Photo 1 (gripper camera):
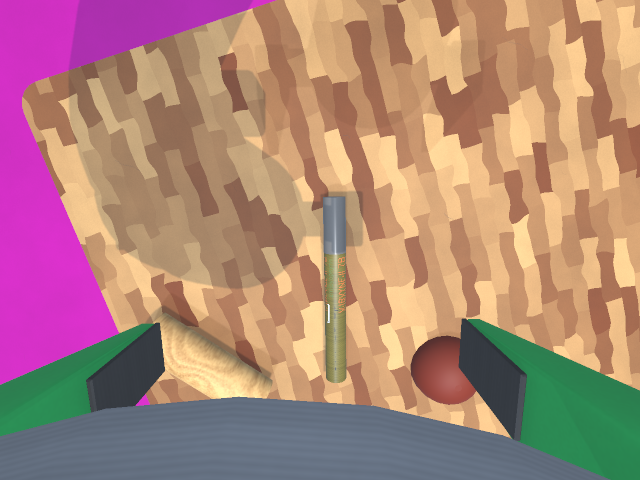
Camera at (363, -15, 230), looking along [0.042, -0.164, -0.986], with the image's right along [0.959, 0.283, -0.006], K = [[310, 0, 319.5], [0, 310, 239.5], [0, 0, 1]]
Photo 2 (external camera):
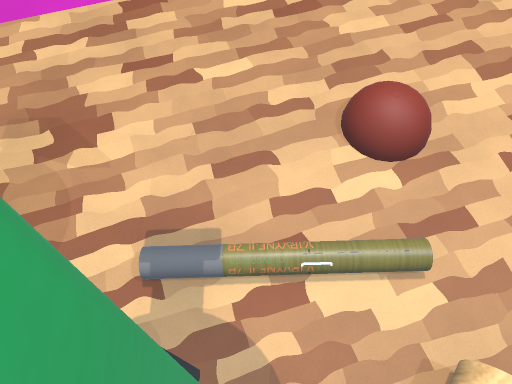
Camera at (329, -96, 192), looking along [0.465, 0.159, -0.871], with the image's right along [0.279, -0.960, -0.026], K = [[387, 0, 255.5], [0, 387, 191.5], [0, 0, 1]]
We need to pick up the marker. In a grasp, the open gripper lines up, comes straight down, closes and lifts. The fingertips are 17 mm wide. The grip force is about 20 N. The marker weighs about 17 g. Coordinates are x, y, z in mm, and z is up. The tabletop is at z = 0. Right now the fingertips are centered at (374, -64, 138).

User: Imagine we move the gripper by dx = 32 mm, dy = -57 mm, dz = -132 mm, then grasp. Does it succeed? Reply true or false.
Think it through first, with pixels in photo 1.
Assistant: Open fingertips: (274, 336) and (397, 335)
Their height above the table: 6 mm
Way in: clear.
The fingers overlap it by 10 mm from their tips.
Width at the pads: 15 mm
Once gripped, the pads press on it head-on.
Weight: about 17 g
Center of mass: (335, 291), 37 mm horizontally from the middle of where it's gripped
The pads can hold that.
Answer: true
